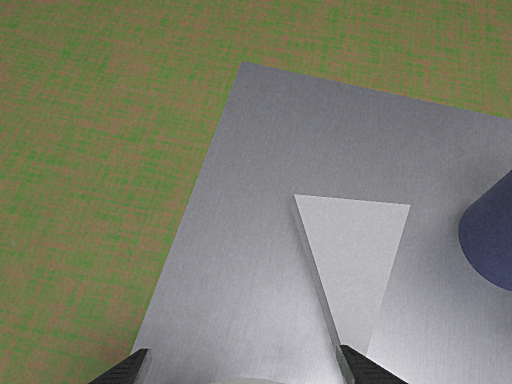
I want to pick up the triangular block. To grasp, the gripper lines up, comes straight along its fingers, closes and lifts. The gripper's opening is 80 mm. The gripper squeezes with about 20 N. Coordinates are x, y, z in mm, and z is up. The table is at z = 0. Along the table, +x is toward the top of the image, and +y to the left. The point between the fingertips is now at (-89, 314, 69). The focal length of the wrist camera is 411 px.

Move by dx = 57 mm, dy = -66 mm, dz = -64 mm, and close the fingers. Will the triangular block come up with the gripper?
Yes

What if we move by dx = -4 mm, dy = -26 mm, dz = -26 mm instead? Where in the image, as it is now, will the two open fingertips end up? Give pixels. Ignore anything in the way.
(216, 369) and (379, 366)

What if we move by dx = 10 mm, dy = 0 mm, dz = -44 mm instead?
(170, 343) and (318, 341)

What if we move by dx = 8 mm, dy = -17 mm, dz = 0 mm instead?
(192, 335) and (371, 331)

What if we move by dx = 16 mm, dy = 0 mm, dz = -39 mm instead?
(170, 329) and (319, 326)

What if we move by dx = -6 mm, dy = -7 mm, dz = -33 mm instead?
(177, 374) and (337, 370)

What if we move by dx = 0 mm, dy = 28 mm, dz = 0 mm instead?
(87, 354) and (273, 351)

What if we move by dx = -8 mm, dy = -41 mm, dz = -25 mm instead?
(245, 377) and (410, 374)

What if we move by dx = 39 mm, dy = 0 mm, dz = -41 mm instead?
(174, 288) and (315, 286)
